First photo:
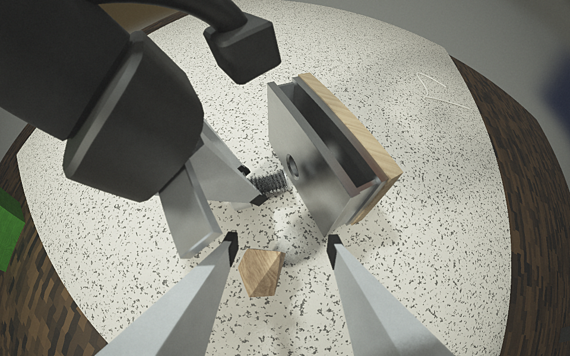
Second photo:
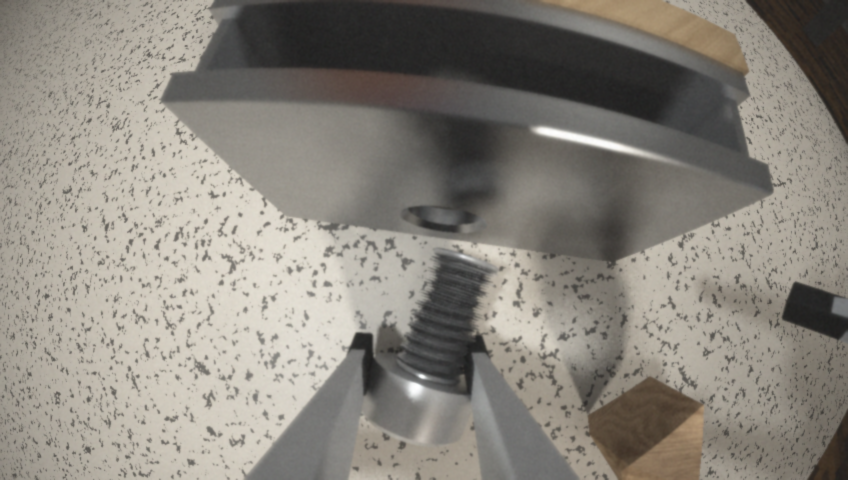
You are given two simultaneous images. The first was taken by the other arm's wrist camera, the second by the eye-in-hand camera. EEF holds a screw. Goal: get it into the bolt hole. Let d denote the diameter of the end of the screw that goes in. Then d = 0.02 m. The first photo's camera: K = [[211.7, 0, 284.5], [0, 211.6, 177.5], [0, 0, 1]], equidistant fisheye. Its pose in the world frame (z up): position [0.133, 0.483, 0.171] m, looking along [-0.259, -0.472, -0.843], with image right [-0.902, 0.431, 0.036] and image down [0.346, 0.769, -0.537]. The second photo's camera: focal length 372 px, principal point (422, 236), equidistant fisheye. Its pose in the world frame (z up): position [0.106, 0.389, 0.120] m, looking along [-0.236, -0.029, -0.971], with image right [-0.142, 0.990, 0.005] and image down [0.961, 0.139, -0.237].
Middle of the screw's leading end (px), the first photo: (286, 179)
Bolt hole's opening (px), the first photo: (292, 167)
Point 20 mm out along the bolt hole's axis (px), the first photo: (271, 175)
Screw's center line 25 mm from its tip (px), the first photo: (258, 186)
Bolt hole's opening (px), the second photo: (443, 220)
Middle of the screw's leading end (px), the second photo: (466, 258)
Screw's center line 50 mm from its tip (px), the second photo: (409, 421)
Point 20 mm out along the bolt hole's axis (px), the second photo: (433, 291)
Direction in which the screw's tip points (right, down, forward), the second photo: [0.32, -0.94, 0.11]
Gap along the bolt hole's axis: 9 mm
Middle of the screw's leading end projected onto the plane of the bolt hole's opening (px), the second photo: (470, 226)
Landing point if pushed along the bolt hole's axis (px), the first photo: (296, 175)

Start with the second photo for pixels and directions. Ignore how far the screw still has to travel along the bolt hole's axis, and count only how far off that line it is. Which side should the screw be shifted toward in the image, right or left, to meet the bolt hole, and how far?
Left, 8 mm

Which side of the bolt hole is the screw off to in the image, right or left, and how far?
Right, 8 mm

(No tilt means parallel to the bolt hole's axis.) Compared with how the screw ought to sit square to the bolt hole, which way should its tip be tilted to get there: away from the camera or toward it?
Away from the camera

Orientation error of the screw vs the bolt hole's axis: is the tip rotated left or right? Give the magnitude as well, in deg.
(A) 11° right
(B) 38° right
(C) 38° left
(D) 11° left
A

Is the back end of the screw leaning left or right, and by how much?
Left, 11°

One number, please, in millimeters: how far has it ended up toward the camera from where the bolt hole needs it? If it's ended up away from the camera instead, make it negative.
-2 mm

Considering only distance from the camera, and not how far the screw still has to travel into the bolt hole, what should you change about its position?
Move it closer to the camera
